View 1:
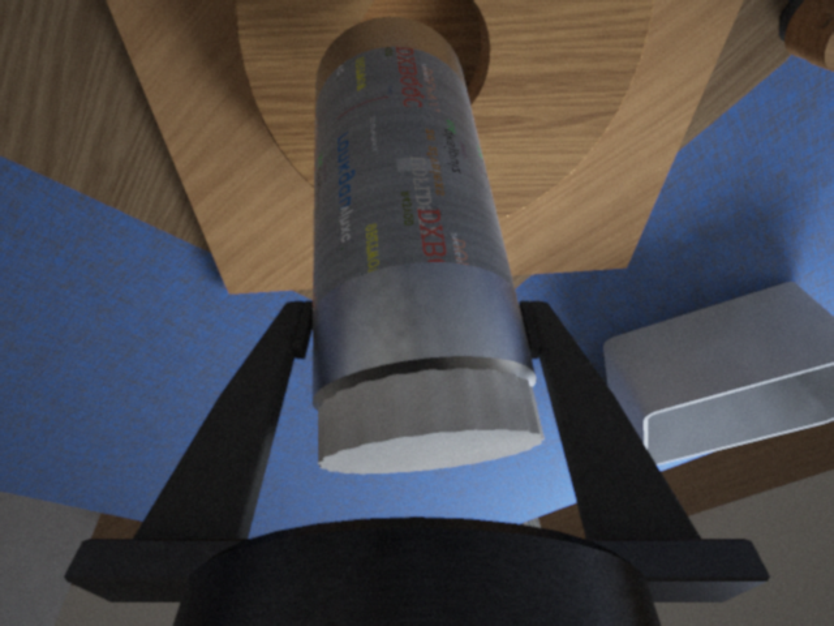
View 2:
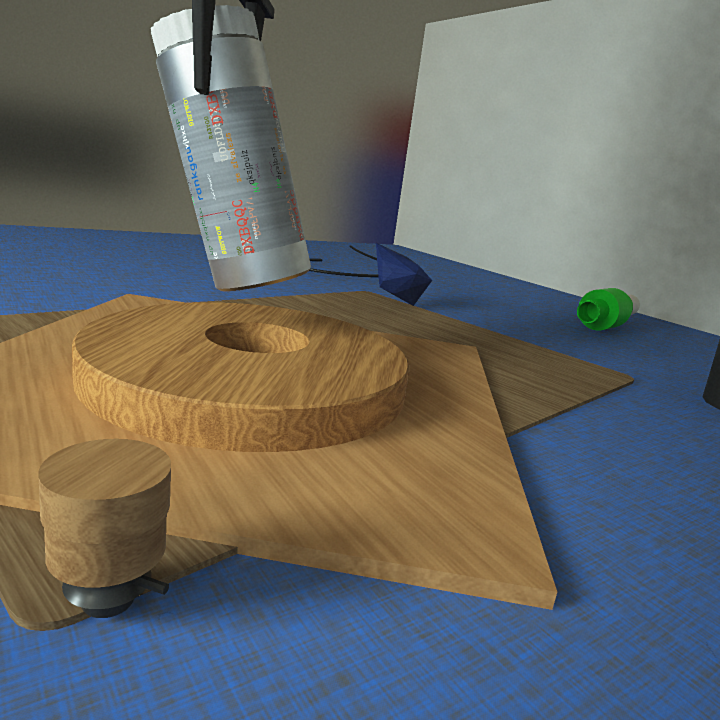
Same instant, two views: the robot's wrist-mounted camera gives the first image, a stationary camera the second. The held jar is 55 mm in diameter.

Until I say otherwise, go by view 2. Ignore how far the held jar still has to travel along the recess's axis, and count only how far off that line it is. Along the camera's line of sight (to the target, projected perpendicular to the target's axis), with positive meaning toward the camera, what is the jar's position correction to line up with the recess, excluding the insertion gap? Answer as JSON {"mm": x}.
{"mm": 16}
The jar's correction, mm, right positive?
-1 mm
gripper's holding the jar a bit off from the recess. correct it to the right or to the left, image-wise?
to the left
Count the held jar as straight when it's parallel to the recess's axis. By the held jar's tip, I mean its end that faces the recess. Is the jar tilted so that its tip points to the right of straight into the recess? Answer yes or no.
yes
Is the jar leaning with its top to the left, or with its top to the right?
Top to the left
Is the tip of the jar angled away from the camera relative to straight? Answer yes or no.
no
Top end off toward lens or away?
away
